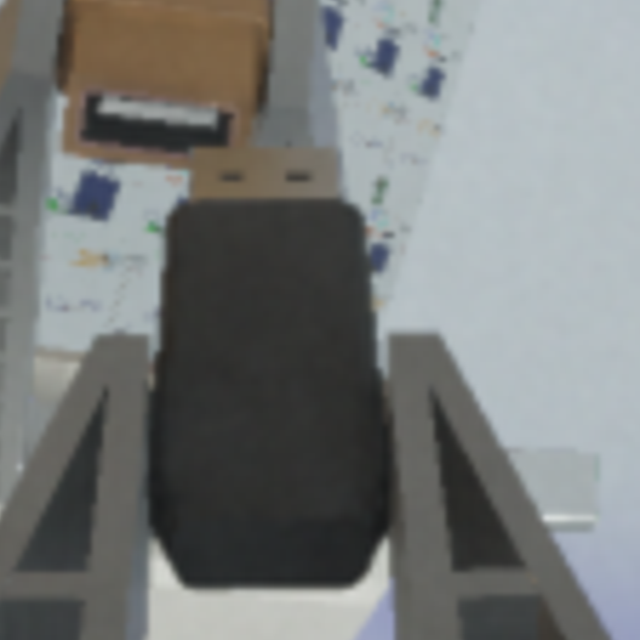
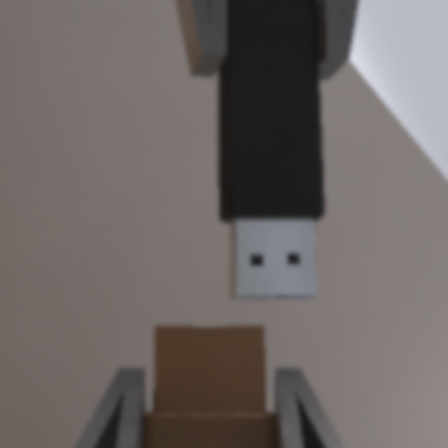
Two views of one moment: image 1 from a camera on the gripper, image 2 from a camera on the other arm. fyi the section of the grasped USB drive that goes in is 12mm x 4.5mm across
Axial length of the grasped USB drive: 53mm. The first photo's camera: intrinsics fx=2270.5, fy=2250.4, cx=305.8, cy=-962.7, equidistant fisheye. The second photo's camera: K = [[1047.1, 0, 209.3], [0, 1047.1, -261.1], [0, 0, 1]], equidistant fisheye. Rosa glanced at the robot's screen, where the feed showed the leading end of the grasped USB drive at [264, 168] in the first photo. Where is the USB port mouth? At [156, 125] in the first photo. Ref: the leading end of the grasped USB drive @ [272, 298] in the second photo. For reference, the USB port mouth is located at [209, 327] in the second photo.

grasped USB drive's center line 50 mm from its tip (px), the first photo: [270, 525]
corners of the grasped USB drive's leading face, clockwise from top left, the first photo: [191, 145], [338, 144], [337, 190], [191, 190]
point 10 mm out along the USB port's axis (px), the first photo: [151, 181]
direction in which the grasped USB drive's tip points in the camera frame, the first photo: [-0.02, 0.00, 1.00]
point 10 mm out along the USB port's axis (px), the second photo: [209, 262]
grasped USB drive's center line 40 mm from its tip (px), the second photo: [267, 46]
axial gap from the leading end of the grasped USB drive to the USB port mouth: 4 mm
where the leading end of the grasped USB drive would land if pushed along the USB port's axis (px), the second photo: [273, 326]
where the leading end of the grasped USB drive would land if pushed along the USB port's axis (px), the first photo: [264, 144]
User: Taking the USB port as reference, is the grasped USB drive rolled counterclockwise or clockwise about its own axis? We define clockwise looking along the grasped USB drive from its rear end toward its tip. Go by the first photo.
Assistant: counterclockwise
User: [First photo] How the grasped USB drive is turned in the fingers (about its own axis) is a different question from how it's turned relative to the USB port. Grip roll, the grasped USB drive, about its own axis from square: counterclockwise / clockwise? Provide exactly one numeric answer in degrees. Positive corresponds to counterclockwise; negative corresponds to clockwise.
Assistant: 0
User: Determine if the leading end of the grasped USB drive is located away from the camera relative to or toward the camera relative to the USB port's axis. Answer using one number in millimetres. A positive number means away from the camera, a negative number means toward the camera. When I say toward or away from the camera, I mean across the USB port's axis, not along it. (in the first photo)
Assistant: 1
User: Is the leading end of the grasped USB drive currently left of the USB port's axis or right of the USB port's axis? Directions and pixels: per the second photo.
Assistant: right
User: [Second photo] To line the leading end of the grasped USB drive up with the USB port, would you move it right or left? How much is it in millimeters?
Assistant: left, 9 mm
